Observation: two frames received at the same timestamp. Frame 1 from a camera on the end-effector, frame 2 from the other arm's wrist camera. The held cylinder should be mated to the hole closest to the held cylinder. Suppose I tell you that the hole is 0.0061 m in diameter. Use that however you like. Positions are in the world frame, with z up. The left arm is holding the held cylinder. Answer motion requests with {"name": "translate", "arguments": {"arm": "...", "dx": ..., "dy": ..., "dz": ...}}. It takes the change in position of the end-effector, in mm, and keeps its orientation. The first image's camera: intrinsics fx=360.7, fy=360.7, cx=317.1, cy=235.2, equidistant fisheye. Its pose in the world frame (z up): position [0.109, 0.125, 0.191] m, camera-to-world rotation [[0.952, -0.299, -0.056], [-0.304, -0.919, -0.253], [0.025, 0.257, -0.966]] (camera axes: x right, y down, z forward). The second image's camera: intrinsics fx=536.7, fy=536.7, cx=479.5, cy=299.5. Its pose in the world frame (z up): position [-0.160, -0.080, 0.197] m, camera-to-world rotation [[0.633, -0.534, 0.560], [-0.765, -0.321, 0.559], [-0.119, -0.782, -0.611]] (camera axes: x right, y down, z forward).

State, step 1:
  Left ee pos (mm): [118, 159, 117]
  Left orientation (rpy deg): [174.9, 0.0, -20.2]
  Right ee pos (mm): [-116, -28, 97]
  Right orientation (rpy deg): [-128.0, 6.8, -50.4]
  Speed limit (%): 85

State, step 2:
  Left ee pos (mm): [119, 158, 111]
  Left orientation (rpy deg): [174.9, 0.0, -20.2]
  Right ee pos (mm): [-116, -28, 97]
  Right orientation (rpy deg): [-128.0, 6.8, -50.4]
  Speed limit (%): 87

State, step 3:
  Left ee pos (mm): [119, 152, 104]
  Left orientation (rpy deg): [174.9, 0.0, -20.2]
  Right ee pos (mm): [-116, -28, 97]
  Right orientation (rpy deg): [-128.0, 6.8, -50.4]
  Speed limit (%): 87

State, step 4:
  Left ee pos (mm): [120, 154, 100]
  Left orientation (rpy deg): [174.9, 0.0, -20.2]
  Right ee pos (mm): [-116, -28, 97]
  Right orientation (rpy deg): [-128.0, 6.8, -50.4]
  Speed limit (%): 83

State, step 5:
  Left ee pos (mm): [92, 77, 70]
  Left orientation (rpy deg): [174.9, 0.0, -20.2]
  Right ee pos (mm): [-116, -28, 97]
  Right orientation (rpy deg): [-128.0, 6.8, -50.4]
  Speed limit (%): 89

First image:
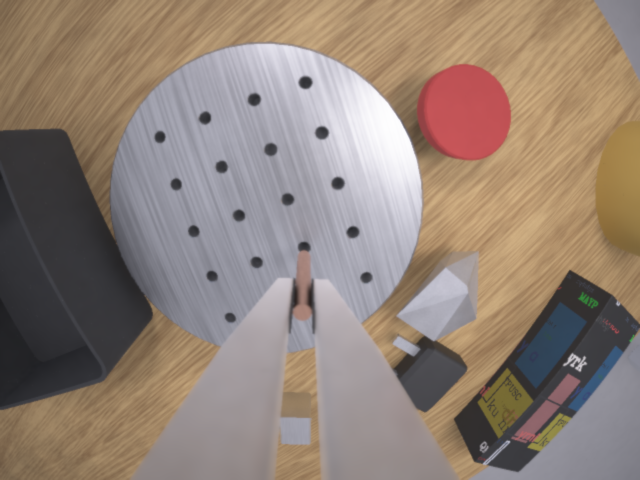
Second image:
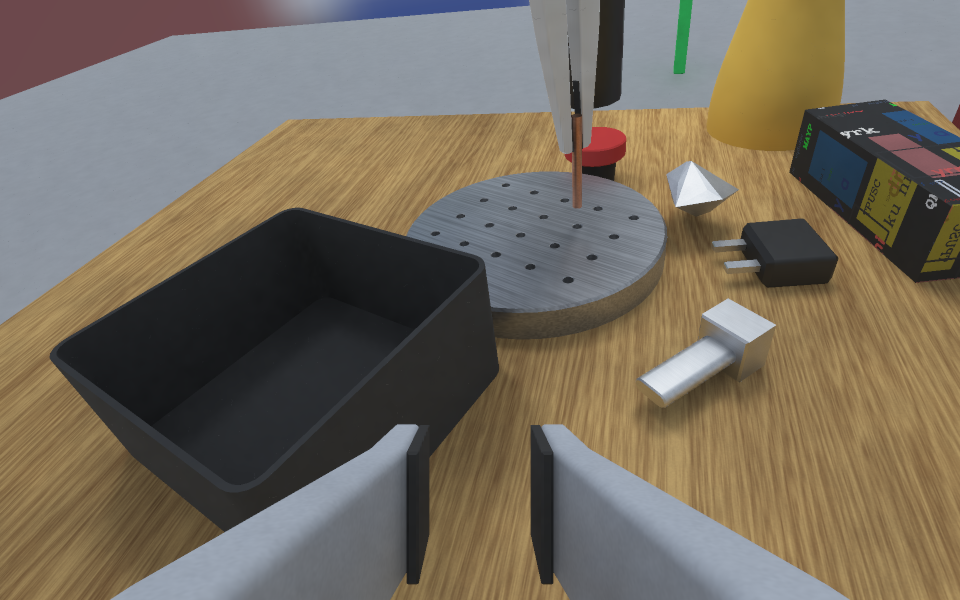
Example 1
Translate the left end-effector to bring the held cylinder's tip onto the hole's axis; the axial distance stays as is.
{"name": "translate", "arguments": {"arm": "left", "dx": 0, "dy": 0, "dz": 0}}

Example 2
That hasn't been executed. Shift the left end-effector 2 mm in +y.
{"name": "translate", "arguments": {"arm": "left", "dx": 0, "dy": 2, "dz": 0}}

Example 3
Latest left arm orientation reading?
[174.9, 0.0, -20.2]
